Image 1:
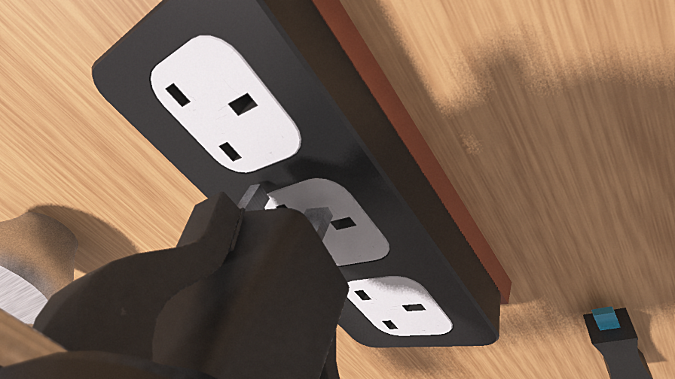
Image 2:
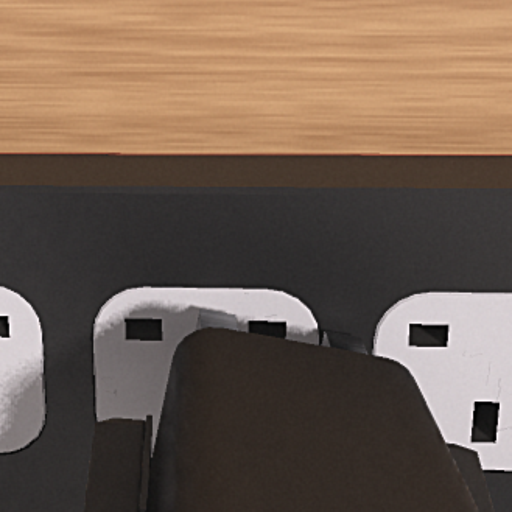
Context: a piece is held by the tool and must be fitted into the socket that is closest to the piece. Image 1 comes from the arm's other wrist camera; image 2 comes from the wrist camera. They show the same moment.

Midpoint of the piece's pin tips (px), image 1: [300, 212]
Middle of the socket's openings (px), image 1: [325, 227]
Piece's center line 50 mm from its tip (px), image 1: [226, 357]
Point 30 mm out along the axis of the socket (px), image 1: [294, 304]
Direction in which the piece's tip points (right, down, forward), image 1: [0.30, -0.67, 0.68]
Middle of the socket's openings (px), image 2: [204, 377]
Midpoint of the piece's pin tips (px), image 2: [266, 378]
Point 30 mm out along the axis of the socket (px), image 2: [206, 488]
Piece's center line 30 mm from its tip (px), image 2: [287, 493]
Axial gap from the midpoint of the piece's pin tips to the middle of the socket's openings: 2.5 mm
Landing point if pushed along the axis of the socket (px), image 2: [265, 371]
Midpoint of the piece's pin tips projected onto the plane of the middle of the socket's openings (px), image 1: [303, 207]
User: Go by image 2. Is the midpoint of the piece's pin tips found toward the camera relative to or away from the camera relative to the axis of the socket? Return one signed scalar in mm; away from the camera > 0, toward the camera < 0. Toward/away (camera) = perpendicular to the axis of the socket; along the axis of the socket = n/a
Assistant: -0.8
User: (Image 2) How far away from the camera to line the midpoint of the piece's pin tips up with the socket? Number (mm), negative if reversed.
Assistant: 0.8
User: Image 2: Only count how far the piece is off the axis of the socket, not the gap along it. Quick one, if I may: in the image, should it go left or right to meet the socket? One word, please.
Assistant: left
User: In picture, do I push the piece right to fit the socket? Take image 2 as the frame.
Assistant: No
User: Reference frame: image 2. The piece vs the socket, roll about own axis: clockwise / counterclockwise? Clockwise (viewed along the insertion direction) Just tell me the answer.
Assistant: Clockwise
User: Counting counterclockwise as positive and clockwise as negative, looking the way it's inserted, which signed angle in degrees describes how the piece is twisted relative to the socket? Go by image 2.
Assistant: -11°
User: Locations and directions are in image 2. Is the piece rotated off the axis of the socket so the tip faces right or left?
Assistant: Left
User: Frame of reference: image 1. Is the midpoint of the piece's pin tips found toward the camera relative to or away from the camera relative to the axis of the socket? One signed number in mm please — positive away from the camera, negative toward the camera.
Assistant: -5.3
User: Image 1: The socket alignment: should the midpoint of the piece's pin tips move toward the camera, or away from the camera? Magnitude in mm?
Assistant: Away, 5.3 mm
